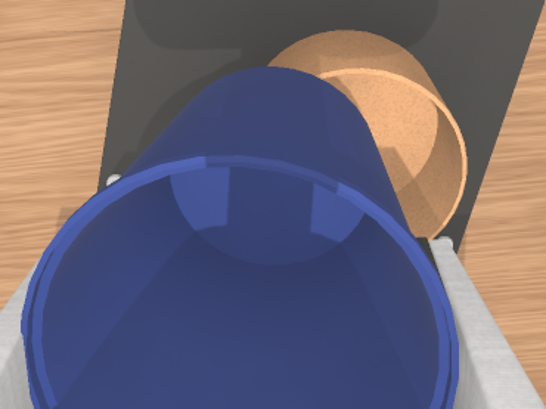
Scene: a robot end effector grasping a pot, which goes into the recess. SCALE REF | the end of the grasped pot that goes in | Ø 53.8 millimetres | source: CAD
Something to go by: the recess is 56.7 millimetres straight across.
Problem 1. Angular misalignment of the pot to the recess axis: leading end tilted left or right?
Right
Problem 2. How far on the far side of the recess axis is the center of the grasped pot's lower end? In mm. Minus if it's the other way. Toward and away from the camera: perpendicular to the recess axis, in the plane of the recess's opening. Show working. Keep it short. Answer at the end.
Leading end at (271, 169), recess at (354, 175)
Gap along the axis ≈ 4.8 mm
Pushed straight in, it lands at (271, 161)
Its miss has a component of 22.5 px to the near side
Scale that way ≈ 3.44 px/mm
Offset = 22.5 / 3.44 = 6.5 mm
Answer: -6.5
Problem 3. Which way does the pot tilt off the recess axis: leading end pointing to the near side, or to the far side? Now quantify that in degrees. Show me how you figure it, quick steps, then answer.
If it were straight, the pot would be seen about 28° from end-on
It's seen about 22° from end-on
Its back end leans 28 - 22 = 6° to the near side, so its leading end points to the far side
Answer: 6° to the far side
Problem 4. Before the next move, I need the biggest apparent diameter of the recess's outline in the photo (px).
217
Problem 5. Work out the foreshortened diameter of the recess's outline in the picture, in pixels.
192
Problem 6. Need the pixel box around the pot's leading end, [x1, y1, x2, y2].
[166, 67, 378, 266]
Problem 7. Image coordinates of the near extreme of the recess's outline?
(345, 74)
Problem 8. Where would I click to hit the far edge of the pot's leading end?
(282, 266)
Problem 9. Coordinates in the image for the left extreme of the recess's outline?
(246, 186)
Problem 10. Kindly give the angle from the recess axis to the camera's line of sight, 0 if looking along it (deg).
29
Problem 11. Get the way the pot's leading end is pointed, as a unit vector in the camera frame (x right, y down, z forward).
[0.06, -0.22, 0.97]
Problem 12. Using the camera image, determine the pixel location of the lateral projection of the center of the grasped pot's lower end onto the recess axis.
(356, 184)
